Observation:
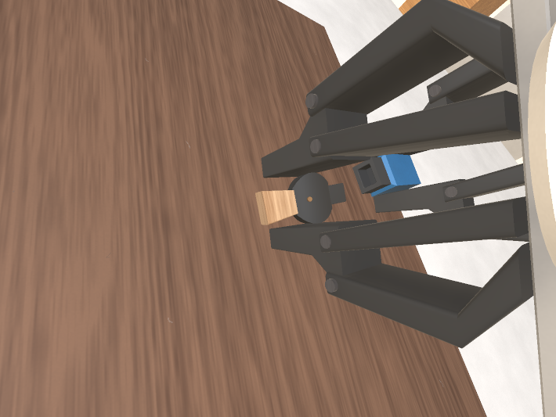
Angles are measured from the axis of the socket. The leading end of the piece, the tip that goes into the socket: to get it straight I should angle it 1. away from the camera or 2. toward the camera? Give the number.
1

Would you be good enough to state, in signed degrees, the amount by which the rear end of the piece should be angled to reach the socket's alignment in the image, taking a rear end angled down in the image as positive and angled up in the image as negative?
-6°

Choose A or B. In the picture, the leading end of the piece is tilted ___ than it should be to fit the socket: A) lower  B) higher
B

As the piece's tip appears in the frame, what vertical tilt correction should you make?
Tip tilted down

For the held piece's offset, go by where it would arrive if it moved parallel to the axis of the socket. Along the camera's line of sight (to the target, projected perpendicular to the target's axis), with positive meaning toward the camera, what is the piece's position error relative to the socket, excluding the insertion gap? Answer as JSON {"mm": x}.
{"mm": -6.0}

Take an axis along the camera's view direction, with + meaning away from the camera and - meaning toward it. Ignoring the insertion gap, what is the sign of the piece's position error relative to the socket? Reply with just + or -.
+

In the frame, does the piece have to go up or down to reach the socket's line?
It has to go up in the frame.

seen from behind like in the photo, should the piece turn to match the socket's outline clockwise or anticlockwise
anticlockwise
